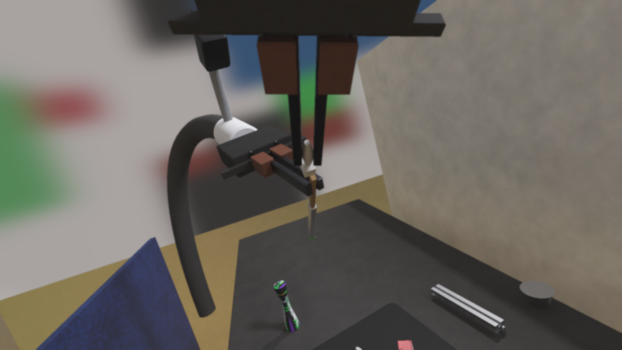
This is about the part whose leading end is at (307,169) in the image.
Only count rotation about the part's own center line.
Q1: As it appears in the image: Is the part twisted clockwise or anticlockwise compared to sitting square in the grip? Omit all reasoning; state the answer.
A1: anticlockwise
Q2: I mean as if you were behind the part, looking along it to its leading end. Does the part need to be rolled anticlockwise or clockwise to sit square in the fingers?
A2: clockwise
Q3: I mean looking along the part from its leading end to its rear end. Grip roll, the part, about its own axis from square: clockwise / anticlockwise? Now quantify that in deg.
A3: clockwise, 20°
